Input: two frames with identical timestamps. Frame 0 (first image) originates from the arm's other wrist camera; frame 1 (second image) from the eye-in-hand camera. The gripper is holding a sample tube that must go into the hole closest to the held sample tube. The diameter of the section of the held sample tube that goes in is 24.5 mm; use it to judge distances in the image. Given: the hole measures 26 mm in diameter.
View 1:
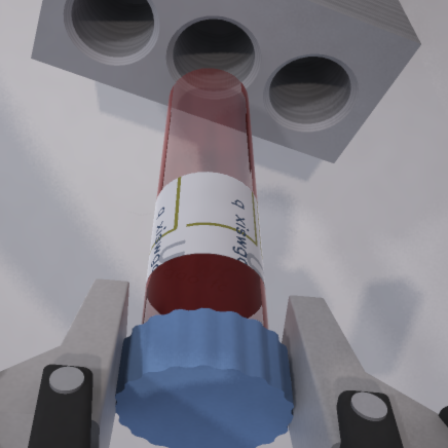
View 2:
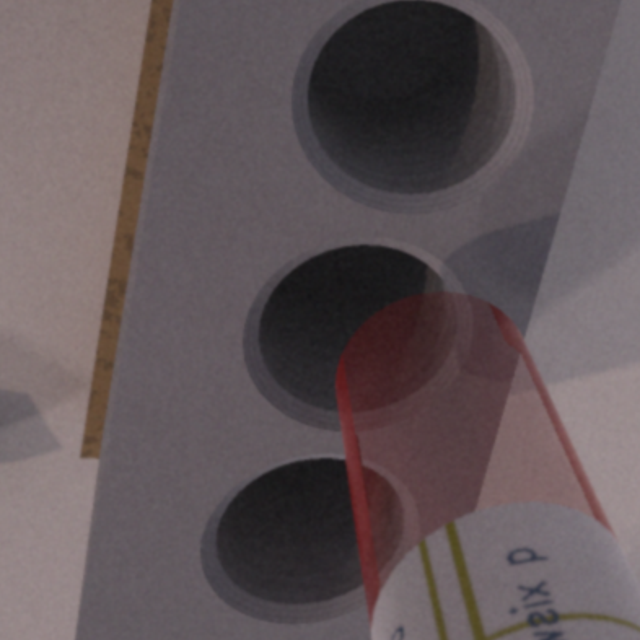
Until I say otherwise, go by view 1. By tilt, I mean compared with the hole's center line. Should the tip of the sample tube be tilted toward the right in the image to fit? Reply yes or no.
yes
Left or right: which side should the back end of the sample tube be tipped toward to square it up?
Left
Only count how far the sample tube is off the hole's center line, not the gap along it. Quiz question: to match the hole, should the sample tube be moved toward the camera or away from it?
Toward it
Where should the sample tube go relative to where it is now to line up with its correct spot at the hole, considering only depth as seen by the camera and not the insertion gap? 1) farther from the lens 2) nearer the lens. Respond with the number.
2
